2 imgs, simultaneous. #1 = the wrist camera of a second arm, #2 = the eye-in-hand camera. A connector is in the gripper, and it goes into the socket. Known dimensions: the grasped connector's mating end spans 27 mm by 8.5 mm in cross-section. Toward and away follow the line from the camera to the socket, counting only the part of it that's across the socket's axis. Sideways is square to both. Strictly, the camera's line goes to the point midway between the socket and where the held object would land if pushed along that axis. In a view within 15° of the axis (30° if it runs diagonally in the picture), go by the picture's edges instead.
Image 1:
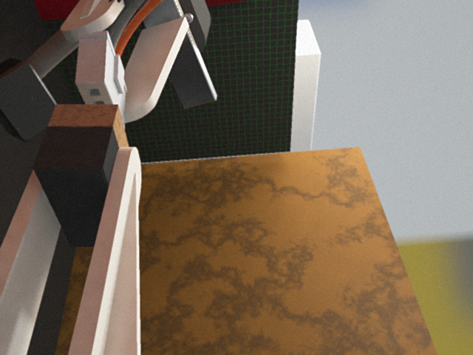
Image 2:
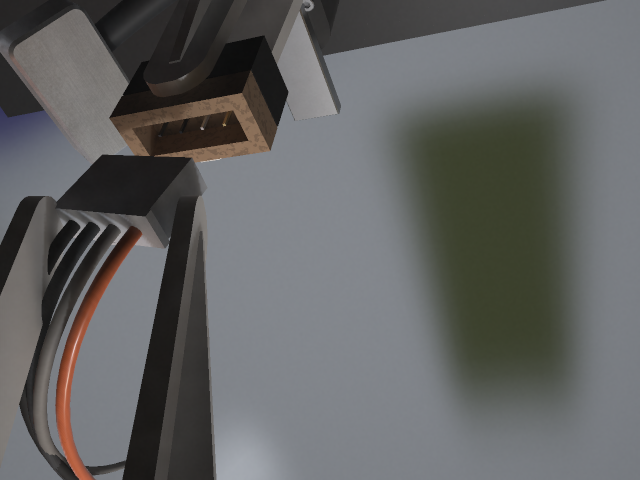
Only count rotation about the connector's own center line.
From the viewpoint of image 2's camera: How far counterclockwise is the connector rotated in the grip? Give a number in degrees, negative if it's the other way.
18

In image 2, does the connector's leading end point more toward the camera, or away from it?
Away

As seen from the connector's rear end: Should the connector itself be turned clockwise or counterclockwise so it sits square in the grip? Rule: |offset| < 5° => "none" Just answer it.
Clockwise

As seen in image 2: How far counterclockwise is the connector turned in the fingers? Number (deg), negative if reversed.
18
